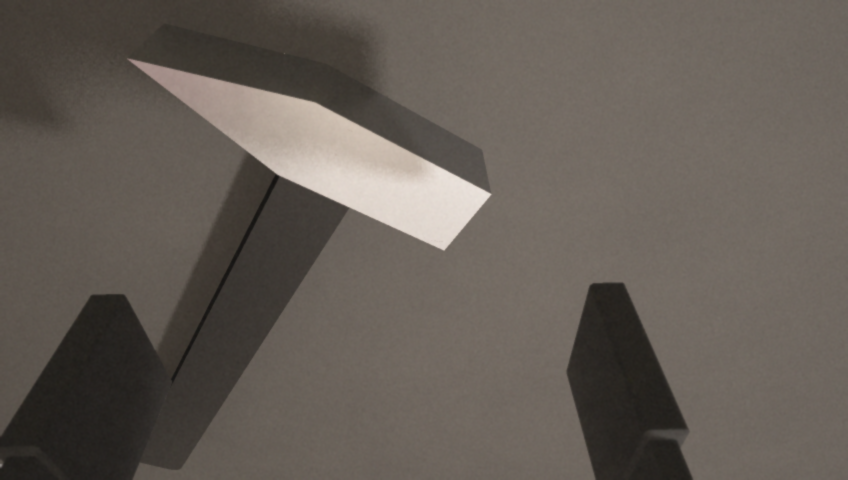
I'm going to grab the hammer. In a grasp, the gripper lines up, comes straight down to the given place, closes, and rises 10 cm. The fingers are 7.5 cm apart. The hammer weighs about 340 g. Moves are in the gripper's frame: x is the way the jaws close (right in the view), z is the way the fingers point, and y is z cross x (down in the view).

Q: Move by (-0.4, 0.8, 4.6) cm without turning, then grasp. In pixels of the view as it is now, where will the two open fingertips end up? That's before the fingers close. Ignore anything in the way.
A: (213, 216) and (510, 210)

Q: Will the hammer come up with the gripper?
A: No
